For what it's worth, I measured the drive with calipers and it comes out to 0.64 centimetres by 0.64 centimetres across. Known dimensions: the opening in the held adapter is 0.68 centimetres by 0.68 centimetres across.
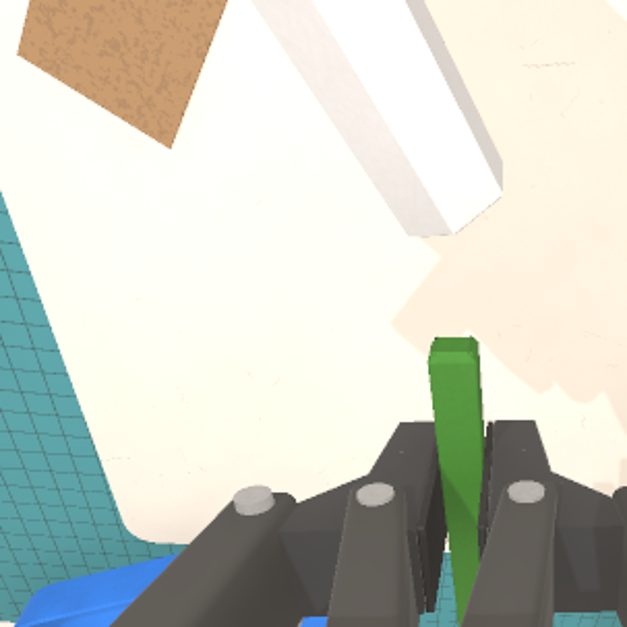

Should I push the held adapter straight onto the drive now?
No. Swing the held adapter's rear end 25 degrees to the right and 13 degrees away from the viewer, pivoting on its leading end. Turn it 2 degrees anticlockwise, as seen from its rear end. Shift the held adapter 1.9 mm to the left. Then guide it straight on.
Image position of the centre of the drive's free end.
[453, 344]
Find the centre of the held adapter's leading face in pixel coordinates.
[456, 201]
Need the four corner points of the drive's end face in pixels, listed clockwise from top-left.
[434, 335], [474, 335], [472, 353], [431, 353]
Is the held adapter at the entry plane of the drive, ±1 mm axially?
no
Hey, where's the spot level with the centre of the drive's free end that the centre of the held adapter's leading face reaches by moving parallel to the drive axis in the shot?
[467, 343]
